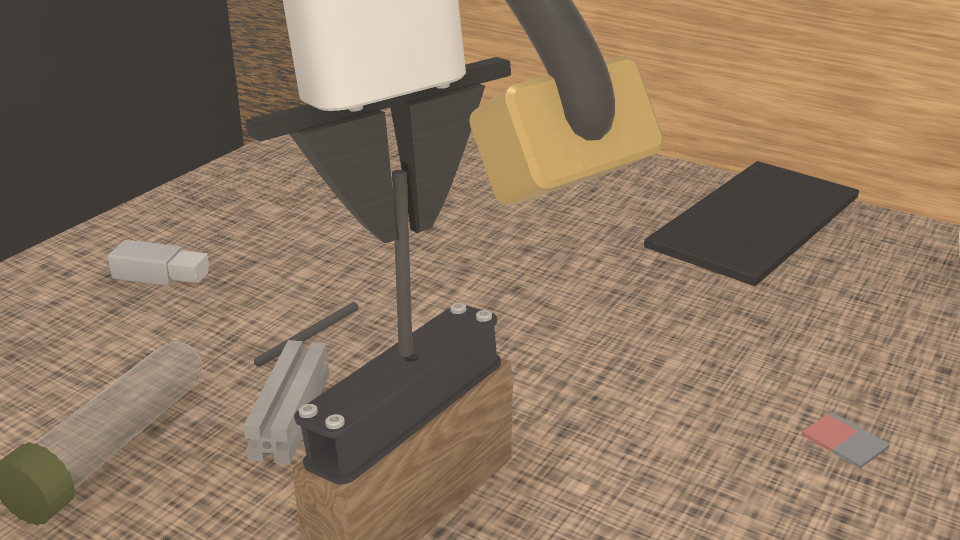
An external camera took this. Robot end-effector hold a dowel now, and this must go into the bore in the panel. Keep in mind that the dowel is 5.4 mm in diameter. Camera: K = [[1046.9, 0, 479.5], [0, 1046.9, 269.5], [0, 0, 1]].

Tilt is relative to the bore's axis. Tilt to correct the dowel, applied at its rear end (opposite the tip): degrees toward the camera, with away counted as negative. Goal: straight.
6°

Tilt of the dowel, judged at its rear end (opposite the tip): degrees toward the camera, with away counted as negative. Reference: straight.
-6°

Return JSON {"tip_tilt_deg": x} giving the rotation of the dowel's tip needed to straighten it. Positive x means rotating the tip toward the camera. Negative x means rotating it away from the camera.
{"tip_tilt_deg": -6}

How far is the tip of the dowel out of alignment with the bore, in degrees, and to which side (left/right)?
5 degrees, left

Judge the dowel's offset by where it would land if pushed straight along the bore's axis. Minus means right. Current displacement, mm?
2 mm

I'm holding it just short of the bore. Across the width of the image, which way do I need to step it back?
To the right.

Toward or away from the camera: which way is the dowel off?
Toward the camera

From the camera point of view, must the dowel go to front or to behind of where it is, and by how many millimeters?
To behind, 14 mm

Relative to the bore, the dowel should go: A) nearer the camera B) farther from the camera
B
